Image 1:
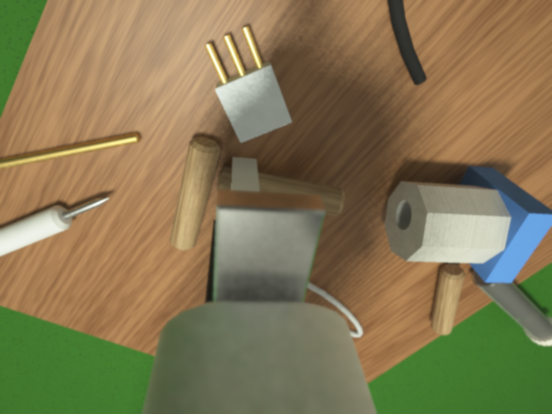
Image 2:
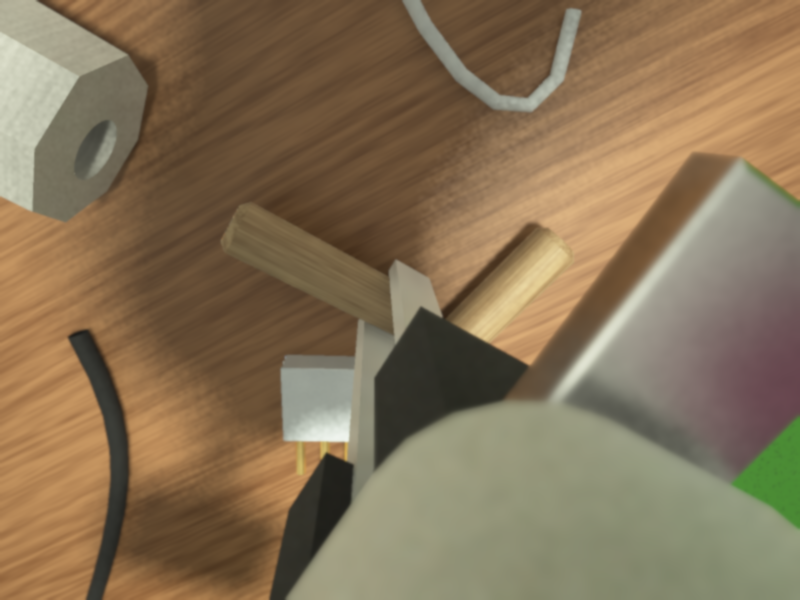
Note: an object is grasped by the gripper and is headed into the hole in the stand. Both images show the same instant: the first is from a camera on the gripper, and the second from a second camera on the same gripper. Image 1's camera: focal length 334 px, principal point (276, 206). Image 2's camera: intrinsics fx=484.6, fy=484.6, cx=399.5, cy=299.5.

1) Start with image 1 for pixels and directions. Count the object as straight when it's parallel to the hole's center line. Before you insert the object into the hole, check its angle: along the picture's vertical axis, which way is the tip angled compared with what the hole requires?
Down
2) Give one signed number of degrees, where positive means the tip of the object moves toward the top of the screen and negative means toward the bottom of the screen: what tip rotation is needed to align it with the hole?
7
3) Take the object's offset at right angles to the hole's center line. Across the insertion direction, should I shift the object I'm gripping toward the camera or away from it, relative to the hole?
I should shift it toward the camera.
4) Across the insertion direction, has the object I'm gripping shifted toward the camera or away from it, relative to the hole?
It has shifted away from the camera.
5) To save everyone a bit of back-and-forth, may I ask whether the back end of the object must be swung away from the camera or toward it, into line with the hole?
Toward
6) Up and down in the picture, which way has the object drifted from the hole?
Up
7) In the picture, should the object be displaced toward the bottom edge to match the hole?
Yes
